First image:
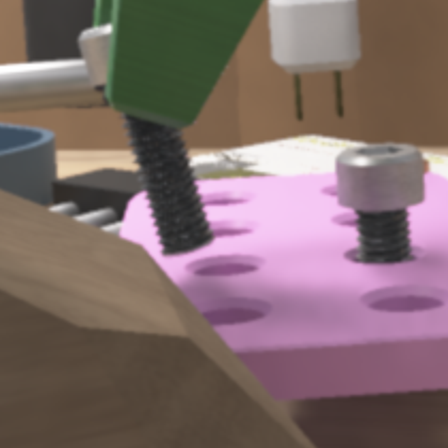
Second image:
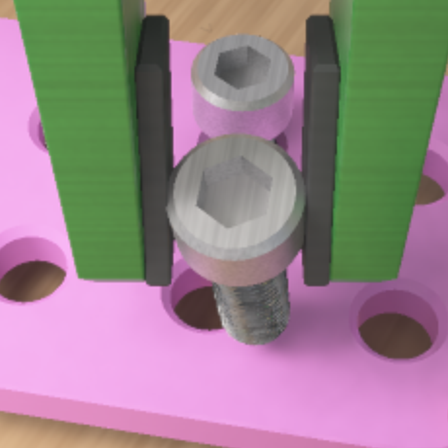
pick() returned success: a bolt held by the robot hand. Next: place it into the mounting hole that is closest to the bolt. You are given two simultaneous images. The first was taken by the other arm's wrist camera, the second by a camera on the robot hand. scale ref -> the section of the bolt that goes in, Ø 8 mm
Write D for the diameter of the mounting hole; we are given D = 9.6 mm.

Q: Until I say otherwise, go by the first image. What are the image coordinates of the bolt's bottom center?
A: (188, 248)
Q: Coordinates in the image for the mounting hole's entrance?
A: (225, 264)
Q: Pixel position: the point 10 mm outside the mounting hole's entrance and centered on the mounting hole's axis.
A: (220, 195)
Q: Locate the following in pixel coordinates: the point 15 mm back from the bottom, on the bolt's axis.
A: (157, 143)
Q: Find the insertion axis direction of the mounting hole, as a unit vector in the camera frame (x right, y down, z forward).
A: [0.07, 0.99, 0.09]
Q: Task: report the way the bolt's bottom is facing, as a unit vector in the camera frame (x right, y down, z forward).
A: [0.28, 0.96, 0.06]
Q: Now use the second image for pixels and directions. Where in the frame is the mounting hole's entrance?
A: (210, 291)
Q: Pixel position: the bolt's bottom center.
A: (255, 313)
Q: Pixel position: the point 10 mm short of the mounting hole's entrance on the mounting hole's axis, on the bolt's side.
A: (208, 243)
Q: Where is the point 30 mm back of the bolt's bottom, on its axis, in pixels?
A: (236, 202)
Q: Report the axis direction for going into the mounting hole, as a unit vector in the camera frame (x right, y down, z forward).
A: [0.00, 0.56, 0.83]
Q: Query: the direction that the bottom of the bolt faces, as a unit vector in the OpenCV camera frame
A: [0.07, 0.37, 0.92]
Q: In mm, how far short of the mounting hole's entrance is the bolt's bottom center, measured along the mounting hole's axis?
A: 4 mm
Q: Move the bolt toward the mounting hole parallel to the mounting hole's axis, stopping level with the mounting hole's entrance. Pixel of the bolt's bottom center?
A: (255, 333)
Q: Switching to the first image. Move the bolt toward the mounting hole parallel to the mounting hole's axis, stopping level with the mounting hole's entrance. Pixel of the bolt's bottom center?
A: (191, 279)
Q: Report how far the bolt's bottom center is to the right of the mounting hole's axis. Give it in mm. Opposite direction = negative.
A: -5
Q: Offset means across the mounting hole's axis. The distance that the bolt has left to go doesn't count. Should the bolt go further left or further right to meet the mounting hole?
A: right
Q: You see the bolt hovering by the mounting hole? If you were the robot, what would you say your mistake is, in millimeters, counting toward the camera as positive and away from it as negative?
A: +6 mm
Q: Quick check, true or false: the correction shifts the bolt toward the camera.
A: False
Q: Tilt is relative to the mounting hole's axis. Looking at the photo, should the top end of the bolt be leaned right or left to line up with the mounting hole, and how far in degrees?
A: Right, 12°
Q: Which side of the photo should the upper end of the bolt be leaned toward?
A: The right.
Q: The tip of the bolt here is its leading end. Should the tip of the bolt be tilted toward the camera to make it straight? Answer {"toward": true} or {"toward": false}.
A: {"toward": false}
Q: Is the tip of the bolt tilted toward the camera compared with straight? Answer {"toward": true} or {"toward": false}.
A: {"toward": true}
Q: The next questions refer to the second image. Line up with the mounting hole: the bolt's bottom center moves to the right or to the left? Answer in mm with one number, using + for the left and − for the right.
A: 5
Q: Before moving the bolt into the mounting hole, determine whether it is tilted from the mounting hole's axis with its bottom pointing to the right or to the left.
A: right
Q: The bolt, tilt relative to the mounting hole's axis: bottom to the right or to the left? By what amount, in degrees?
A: right, 4°
